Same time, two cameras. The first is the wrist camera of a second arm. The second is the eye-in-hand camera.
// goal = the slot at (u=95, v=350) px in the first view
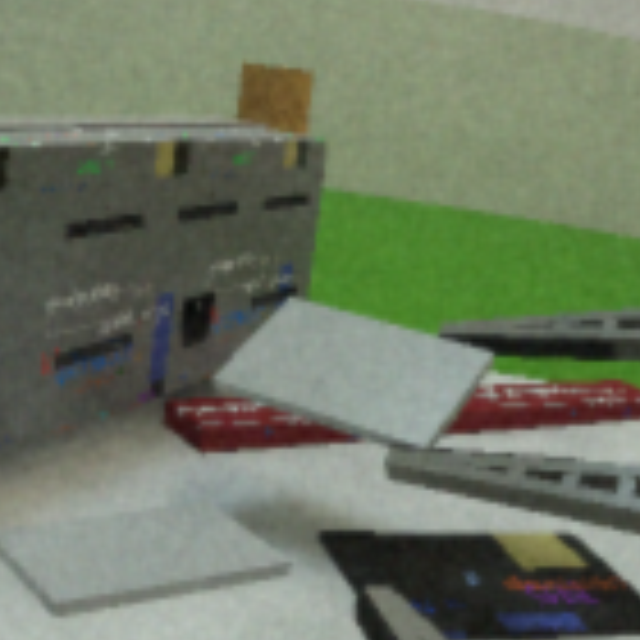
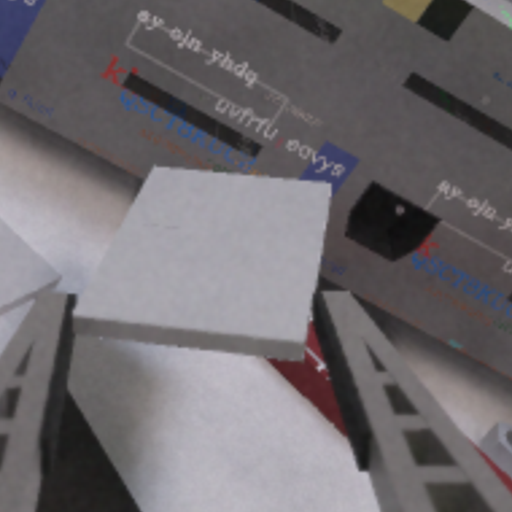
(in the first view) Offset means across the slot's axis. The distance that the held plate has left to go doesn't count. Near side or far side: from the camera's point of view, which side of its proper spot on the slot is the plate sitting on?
Far side

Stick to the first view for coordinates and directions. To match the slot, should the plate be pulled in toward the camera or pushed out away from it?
Pulled in

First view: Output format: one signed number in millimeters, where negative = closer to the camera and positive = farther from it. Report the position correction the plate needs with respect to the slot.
-4.3

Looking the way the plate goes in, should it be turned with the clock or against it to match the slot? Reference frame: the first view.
With it

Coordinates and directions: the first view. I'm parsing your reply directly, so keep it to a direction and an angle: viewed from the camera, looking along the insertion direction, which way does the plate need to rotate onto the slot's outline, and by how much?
clockwise 29°

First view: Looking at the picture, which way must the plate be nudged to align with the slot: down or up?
Down

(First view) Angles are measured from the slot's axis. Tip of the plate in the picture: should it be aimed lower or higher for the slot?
lower

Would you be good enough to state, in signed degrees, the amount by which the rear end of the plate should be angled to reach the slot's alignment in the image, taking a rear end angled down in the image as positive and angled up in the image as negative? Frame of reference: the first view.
-2°

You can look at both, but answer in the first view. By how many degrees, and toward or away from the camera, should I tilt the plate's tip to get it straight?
8 degrees, toward the camera.

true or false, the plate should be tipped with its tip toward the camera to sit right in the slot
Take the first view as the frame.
true

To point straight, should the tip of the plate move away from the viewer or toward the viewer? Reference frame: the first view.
toward
